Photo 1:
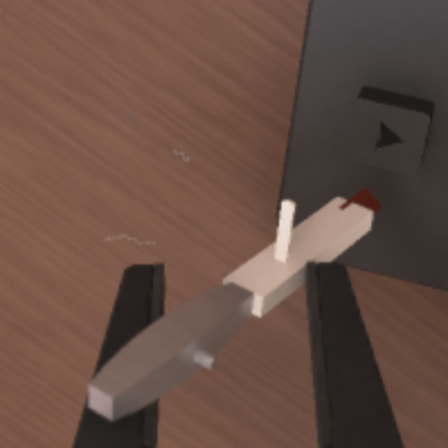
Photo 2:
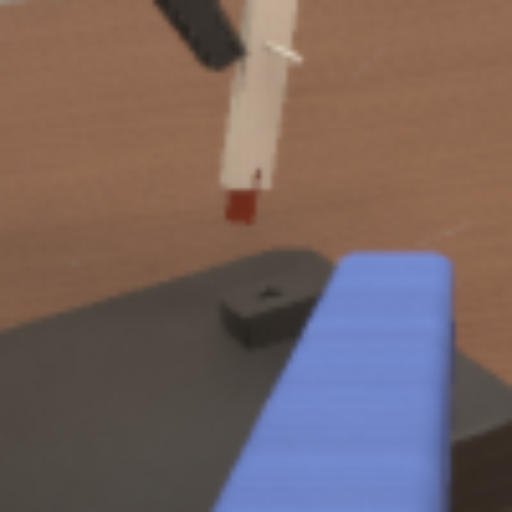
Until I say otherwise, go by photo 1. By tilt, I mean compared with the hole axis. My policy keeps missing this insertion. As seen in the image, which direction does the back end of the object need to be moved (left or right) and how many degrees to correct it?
Right, 19 degrees
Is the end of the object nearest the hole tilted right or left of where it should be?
right
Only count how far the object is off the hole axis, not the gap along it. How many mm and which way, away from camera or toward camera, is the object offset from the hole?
6.7 mm away from the camera.
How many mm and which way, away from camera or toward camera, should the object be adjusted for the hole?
6.7 mm toward the camera.
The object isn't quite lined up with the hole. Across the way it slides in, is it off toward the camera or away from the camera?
away
